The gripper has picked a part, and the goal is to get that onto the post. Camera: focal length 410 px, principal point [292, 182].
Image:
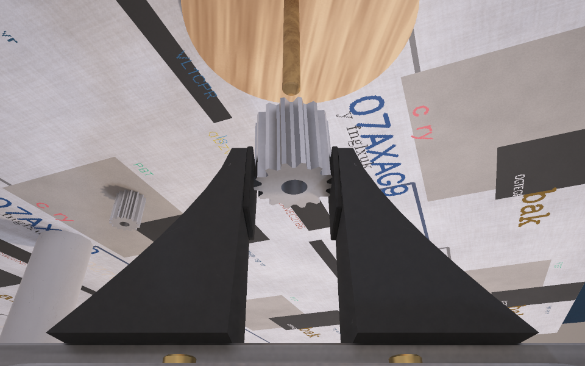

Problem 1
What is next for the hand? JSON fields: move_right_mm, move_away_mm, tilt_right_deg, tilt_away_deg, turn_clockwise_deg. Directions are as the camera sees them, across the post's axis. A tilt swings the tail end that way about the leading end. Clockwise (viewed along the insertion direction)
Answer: {"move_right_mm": -0.1, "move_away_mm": 0.0, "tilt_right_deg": -2, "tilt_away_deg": 0, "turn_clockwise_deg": 0}
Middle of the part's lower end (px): [291, 123]
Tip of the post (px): [291, 89]
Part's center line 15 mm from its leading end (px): [293, 167]
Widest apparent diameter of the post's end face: 18 px
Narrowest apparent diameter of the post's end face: 14 px
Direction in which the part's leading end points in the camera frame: [-0.03, -0.82, 0.57]
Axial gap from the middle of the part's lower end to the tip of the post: 13 mm
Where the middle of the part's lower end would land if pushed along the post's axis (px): [291, 90]
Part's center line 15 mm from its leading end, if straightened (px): [291, 167]
